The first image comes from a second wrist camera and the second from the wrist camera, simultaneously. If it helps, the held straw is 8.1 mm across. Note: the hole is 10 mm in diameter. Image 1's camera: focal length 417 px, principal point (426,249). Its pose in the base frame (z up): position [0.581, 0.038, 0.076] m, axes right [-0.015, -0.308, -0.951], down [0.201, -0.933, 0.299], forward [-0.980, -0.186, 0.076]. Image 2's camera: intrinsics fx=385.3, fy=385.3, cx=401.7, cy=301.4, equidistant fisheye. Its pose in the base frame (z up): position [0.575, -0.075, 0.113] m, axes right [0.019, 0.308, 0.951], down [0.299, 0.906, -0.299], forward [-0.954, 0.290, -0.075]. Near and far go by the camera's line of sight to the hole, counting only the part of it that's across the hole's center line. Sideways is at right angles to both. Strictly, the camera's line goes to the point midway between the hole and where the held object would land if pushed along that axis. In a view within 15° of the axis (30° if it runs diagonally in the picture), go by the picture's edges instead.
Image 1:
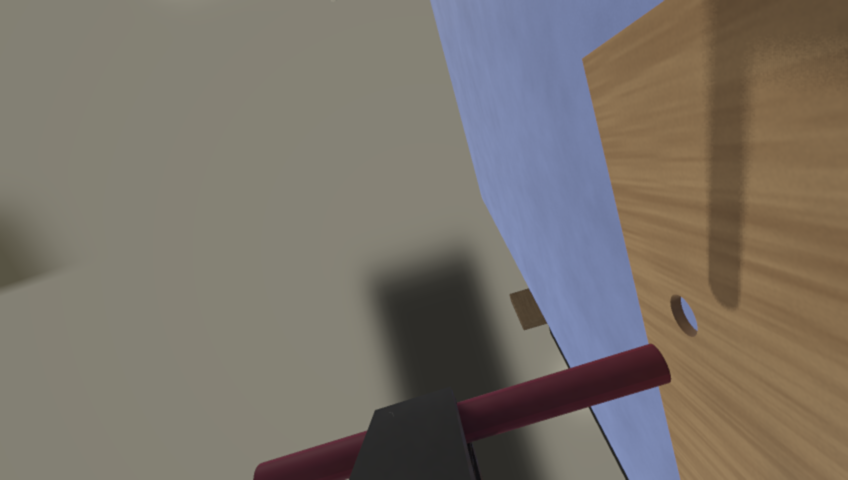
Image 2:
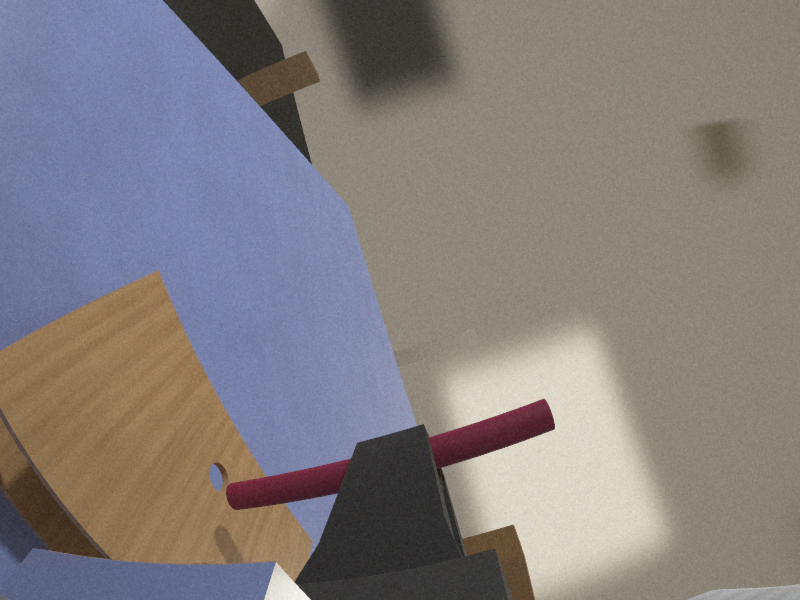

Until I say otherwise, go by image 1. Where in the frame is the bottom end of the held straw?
(659,363)
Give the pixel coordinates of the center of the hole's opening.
(683,315)
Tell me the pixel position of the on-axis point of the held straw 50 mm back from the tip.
(424,434)
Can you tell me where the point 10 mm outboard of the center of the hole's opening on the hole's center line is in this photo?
(639,328)
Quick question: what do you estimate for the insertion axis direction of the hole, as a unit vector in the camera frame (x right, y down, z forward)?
[0.95, -0.30, -0.08]
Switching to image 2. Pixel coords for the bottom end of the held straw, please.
(234,496)
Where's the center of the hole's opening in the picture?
(219,477)
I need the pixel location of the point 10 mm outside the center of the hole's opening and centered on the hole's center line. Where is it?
(243,473)
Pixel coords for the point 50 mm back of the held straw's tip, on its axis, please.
(402,461)
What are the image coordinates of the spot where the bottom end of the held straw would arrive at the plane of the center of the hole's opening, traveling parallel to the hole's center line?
(202,499)
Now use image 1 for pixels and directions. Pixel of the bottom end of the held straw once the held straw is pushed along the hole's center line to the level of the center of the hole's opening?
(721,345)
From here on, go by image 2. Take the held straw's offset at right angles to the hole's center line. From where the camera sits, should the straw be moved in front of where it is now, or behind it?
behind
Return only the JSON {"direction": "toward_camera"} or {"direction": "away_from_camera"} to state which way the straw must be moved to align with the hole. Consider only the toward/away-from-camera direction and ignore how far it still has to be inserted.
{"direction": "away_from_camera"}
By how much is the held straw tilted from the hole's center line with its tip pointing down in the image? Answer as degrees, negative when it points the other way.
1
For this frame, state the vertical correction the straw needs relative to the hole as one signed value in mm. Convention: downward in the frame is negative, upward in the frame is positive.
+6 mm
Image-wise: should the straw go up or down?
Up
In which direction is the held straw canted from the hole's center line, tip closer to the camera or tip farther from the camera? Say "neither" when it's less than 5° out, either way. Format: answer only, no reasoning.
neither
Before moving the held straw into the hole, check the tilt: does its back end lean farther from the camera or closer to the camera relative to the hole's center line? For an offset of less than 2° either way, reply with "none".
none
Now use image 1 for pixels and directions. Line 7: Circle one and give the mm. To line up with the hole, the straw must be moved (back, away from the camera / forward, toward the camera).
Back, away from the camera, 10 mm
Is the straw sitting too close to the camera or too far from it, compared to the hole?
Too close
